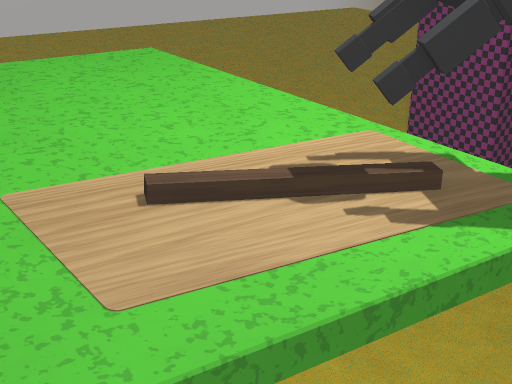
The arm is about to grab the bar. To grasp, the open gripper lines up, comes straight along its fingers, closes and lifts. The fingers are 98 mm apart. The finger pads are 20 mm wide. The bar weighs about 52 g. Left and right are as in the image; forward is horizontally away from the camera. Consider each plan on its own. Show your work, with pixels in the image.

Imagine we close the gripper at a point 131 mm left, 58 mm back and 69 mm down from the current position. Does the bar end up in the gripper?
Open fingertips: (183, 157) and (195, 202)
Their height above the table: 15 mm
Way in: clear.
The fingers overlap it by 13 mm from their tips.
Width at the pads: 23 mm
Once gripped, the pads press on it head-on.
Weight: about 52 g
Center of mass: (296, 181)
The pads can hold that.
Answer: Yes

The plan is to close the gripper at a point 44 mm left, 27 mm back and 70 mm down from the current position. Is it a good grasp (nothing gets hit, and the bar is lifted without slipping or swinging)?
Open fingertips: (290, 149) and (317, 191)
Their height above the table: 14 mm
Way in: clear.
The fingers overlap it by 15 mm from their tips.
Width at the pads: 24 mm
Once gripped, the pads press on it head-on.
Weight: about 52 g
Center of mass: (296, 181)
The pads can hold that.
Answer: Yes.
